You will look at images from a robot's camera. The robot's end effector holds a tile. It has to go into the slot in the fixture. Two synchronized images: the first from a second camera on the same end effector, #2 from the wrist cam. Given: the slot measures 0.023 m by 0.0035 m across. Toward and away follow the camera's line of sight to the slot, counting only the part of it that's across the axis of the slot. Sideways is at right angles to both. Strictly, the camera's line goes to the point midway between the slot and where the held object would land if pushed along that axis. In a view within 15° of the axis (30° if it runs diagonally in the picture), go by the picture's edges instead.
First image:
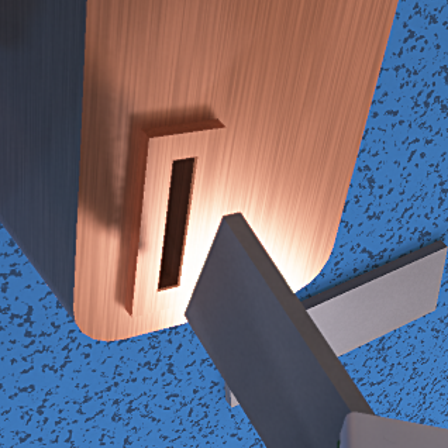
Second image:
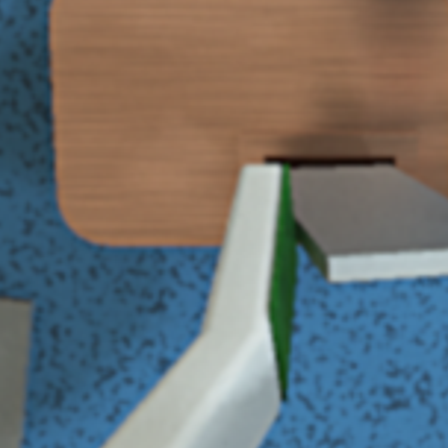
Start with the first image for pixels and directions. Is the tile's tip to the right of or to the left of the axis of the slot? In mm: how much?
0.0 mm

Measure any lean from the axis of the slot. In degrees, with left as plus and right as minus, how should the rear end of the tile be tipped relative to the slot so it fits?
-7.7°

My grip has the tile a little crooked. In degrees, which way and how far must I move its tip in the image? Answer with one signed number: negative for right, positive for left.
7.7°

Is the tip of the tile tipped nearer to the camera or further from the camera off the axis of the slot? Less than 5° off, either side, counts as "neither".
Nearer

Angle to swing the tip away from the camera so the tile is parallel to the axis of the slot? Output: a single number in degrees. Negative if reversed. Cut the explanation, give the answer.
12.1

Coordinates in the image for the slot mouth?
(176, 227)

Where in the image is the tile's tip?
(209, 265)

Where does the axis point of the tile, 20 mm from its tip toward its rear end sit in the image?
(280, 374)

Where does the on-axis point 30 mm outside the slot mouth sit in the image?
(287, 354)

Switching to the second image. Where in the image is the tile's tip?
(325, 176)

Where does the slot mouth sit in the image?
(329, 167)

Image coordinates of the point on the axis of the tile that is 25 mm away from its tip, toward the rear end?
(355, 202)

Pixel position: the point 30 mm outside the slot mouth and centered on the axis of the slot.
(315, 201)

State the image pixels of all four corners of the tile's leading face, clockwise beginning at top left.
(257, 170), (390, 165), (390, 182), (257, 188)

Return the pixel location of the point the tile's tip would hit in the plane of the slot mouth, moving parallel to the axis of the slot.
(328, 167)

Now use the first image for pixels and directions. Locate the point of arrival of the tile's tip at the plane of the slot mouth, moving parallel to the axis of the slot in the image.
(176, 227)

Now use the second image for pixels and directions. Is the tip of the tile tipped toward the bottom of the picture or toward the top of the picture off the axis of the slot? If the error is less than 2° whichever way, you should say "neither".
neither
